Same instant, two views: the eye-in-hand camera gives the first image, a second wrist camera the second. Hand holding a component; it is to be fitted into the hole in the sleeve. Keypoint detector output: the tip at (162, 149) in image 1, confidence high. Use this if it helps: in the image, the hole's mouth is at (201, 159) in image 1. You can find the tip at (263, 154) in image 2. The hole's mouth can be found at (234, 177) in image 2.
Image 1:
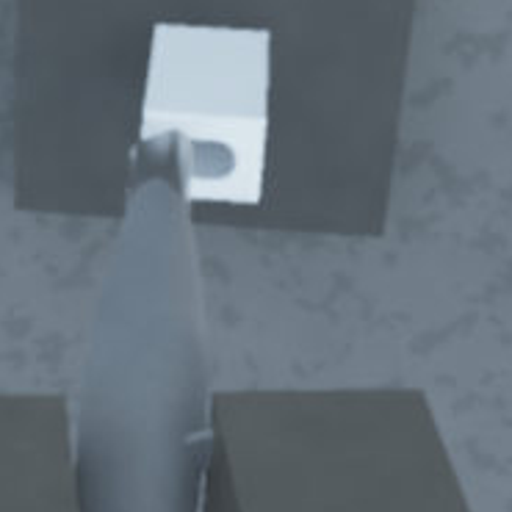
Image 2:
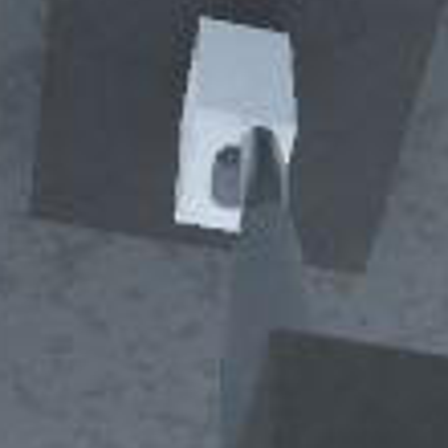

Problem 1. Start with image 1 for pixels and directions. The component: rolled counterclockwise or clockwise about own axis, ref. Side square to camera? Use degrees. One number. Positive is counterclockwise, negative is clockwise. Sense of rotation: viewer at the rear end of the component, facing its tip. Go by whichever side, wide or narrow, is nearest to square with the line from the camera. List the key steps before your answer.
Across its tip, its midline runs from (133, 160) to (190, 137)
Square to the camera, that would run from (130, 147) to (193, 151)
So it's rolled about 28° counterclockwise
=> +28
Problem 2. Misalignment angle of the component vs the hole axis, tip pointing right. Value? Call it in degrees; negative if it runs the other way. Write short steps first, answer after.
Tip at (162, 149)
30 mm back along its center line: (144, 387)
If it were straight, that would be at (132, 393)
The difference has a component of 11.8 px right
At about 17.44 px/mm, that's 11.8 / 17.44 = 0.7 mm
Its rear end leans asin(0.7 / 30) = 1° that way, so its tip points left
=> -1
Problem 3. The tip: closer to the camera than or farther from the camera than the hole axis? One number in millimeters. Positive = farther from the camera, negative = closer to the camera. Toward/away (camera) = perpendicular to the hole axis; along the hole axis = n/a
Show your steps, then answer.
Image 1: tip at (162, 149), hole at (201, 159)
Image 2: tip at (263, 154), hole at (234, 177)
Let g be the gap along the axis, d the offset away from image 1's camera, and s the offset to the right in image 1
s ≈ -2.8 mm
In image 1 it looks -0.5 mm out along the axis: 0.47 g + 0.88 d + 0.02 s = -0.5
In image 2 it looks -1.5 mm out along the axis: 0.48 g - 0.2 d + 0.85 s = -1.5
Solving: g = 1.3 mm, d = -1.2 mm
=> -1.2
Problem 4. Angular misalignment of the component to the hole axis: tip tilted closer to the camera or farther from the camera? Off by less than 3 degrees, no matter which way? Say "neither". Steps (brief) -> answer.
If it were straight, the component would be seen about 28° from end-on
It's seen about 27° from end-on
Its rear end leans 28 - 27 = 1° closer to the camera, so its tip points farther from the camera
=> neither
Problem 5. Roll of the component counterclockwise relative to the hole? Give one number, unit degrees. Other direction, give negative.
+28
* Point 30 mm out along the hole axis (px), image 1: (180, 402)
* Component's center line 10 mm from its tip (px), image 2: (268, 238)
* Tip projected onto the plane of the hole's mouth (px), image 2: (262, 144)
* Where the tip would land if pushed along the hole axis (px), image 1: (163, 139)
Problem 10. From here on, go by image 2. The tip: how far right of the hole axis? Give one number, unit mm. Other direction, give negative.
+1.9
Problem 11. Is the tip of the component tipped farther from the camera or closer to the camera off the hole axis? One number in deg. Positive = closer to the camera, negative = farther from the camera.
+1
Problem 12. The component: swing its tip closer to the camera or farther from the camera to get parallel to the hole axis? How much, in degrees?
1 degree farther
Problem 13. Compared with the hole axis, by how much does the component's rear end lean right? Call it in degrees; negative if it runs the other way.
+1
